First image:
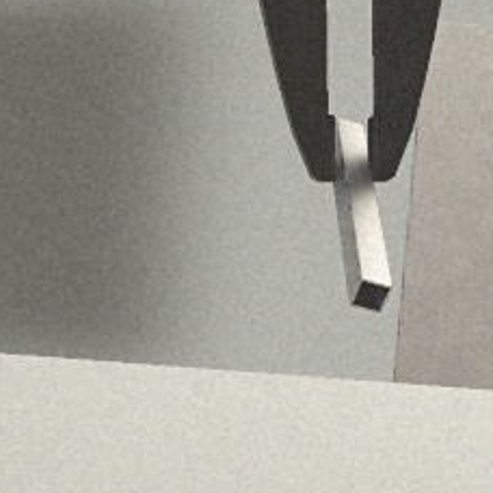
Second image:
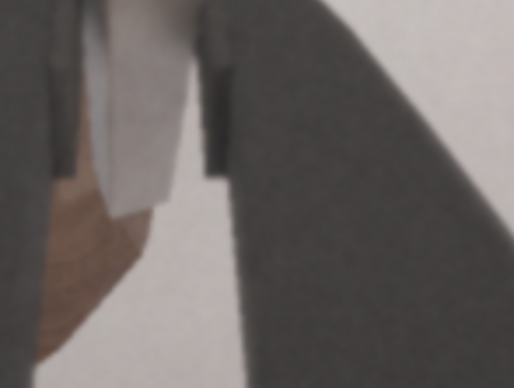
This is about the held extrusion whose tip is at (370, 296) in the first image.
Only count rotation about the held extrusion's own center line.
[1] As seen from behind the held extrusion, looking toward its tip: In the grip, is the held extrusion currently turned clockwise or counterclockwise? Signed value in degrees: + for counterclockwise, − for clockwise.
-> 18
